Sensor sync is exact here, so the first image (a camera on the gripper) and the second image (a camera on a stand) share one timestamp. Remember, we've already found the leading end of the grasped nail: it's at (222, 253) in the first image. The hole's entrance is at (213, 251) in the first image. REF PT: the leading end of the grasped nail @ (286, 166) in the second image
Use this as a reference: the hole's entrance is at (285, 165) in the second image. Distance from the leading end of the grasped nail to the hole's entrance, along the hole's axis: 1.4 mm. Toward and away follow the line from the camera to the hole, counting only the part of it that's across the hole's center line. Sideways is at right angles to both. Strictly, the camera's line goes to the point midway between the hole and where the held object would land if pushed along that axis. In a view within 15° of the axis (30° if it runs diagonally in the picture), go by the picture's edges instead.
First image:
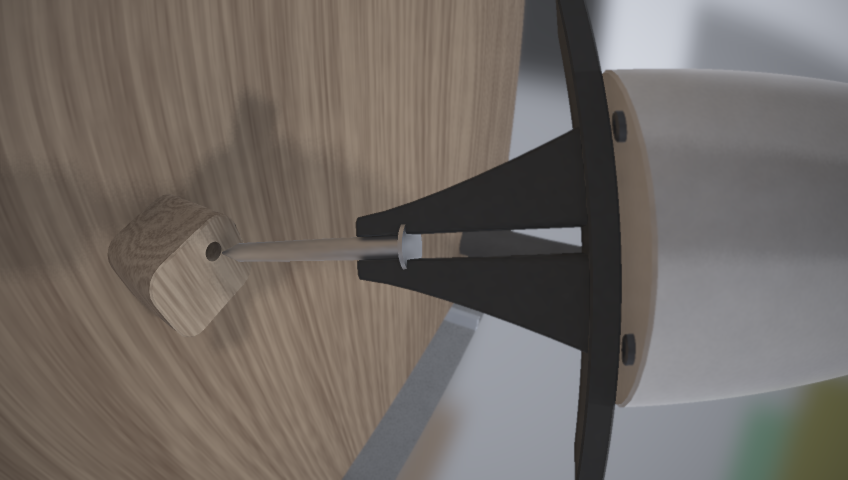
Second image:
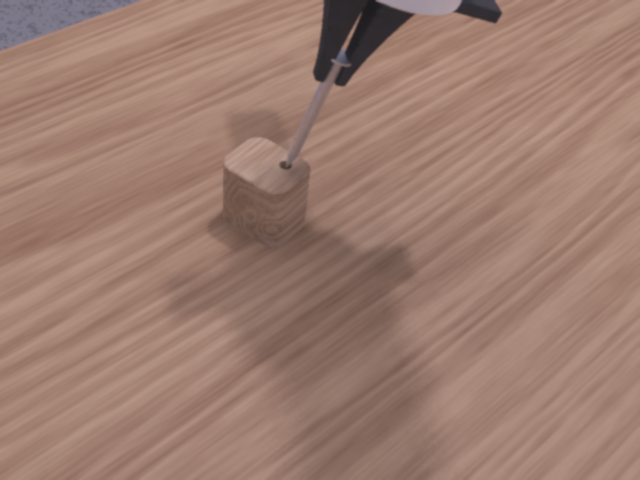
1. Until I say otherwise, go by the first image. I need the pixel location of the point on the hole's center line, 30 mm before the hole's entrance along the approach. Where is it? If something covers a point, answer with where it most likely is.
(278, 282)

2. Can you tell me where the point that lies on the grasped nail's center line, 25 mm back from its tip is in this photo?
(278, 251)

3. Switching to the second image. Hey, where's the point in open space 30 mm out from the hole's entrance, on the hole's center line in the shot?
(289, 115)

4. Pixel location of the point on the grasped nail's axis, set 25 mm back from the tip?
(305, 126)

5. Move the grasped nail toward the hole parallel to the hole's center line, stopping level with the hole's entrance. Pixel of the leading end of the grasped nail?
(286, 169)

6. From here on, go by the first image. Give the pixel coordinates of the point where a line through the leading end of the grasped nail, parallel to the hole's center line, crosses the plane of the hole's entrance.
(220, 251)

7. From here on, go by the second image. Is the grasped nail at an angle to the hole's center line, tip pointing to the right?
no

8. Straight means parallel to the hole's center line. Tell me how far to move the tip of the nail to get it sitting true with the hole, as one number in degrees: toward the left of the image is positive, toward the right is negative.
-17°

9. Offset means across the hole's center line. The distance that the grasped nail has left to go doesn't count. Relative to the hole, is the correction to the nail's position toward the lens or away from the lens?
Away from the lens

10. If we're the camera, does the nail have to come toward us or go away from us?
away from us

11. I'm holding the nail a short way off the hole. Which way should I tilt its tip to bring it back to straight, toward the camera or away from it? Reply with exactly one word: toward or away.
away
